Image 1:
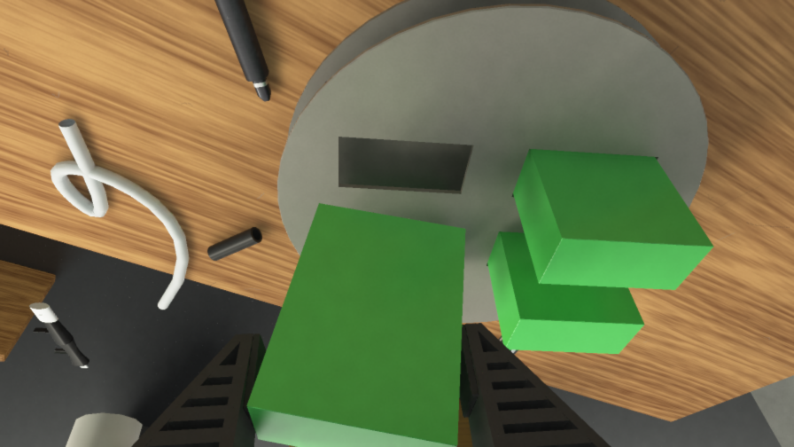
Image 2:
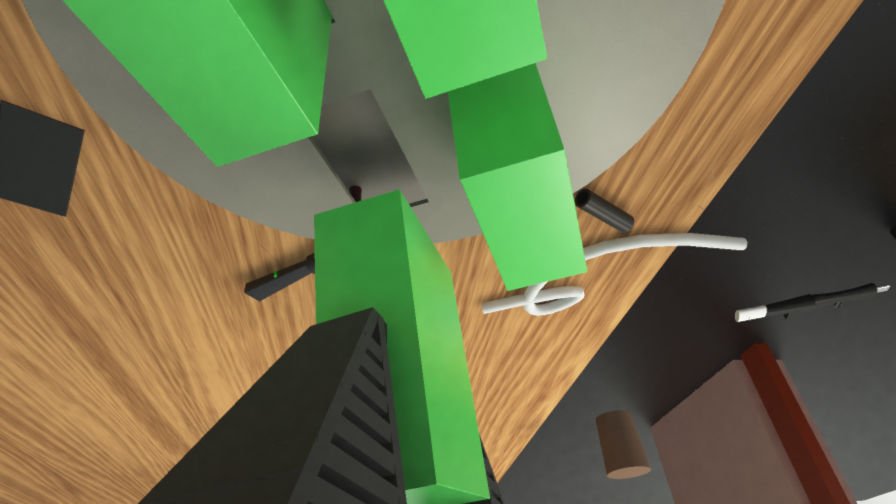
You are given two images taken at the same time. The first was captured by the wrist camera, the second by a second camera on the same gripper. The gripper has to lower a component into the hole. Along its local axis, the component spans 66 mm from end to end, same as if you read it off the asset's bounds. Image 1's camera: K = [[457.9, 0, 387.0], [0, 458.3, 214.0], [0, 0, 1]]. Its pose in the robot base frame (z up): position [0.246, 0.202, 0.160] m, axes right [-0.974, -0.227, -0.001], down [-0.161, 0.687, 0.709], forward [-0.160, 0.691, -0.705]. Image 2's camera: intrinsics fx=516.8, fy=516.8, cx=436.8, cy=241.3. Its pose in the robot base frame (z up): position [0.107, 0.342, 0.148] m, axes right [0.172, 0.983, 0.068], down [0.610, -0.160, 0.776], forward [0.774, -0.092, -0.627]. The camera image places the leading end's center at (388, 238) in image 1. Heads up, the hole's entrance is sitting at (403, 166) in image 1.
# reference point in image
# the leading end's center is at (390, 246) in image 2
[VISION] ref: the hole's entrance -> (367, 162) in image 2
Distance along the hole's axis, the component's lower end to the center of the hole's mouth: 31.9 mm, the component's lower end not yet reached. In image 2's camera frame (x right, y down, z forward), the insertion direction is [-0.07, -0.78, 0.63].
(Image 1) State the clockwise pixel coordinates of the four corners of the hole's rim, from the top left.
(338, 136), (473, 145), (461, 194), (338, 186)
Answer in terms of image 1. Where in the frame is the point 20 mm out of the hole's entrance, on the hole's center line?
(404, 203)
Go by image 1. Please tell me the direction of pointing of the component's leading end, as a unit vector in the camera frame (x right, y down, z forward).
[0.14, -0.71, 0.69]
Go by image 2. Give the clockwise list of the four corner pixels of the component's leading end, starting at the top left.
(314, 214), (399, 188), (451, 271), (384, 289)
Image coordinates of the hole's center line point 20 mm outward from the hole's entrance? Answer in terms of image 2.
(366, 209)
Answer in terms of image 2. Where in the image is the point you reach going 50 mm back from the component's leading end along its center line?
(410, 427)
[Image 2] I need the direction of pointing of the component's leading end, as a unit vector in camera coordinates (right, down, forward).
[-0.14, -0.84, 0.52]
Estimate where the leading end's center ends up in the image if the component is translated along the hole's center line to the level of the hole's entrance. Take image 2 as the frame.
(389, 169)
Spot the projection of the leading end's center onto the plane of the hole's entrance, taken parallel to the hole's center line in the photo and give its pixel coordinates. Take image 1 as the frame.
(388, 177)
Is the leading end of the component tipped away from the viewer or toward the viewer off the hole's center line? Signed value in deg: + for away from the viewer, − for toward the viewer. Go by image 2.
-7
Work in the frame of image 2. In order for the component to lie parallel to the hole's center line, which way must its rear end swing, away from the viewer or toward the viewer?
Toward
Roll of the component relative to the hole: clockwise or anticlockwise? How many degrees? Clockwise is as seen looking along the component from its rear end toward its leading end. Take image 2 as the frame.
Clockwise, 1 degree
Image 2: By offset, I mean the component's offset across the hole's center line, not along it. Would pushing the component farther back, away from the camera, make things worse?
Yes
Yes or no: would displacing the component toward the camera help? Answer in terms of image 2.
Yes
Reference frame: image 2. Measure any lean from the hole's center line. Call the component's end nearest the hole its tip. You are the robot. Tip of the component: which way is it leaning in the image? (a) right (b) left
b
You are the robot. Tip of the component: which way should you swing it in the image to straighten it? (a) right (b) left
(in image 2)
a
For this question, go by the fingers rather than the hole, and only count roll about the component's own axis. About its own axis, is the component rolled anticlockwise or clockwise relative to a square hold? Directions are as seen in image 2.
Clockwise
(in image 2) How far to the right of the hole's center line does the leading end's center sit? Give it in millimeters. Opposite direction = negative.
7
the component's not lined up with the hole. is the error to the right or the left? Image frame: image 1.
to the left
